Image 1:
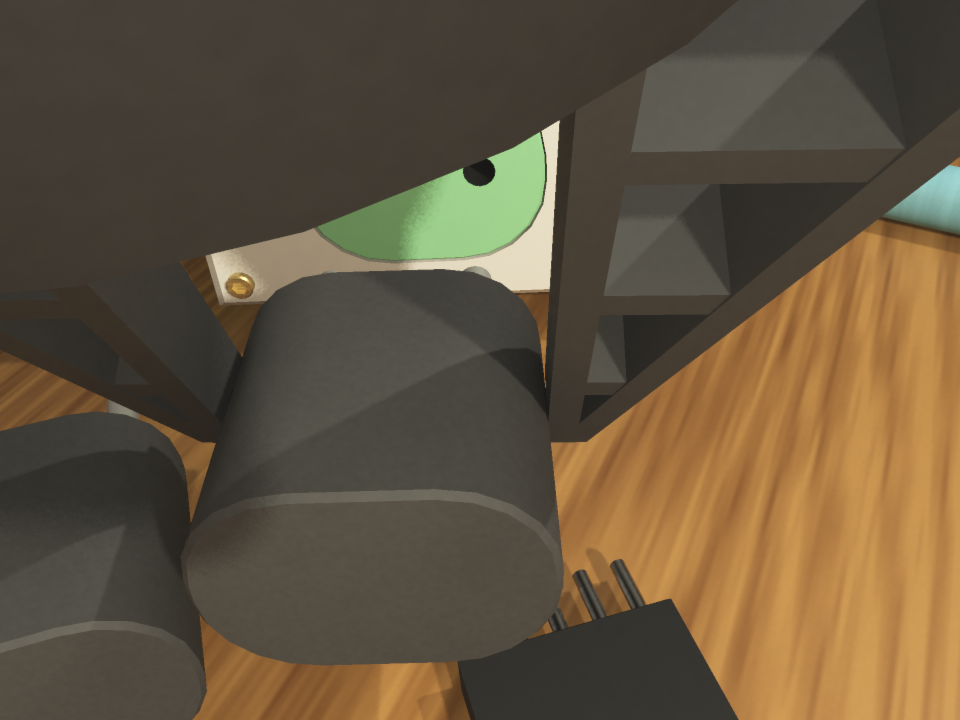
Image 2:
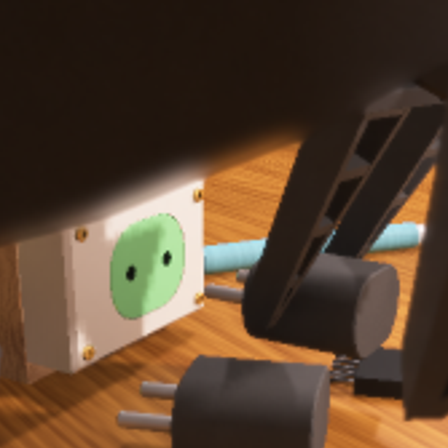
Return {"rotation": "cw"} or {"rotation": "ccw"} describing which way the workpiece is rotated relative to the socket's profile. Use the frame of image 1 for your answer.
{"rotation": "cw"}
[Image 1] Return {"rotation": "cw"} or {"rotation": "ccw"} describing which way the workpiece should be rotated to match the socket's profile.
{"rotation": "ccw"}
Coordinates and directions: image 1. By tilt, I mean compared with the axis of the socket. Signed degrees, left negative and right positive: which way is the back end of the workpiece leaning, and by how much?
+1.8°
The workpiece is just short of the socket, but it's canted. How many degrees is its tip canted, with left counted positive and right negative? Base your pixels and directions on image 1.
+1.8°
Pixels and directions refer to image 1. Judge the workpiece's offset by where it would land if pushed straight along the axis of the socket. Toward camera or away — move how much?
1 mm toward the camera.
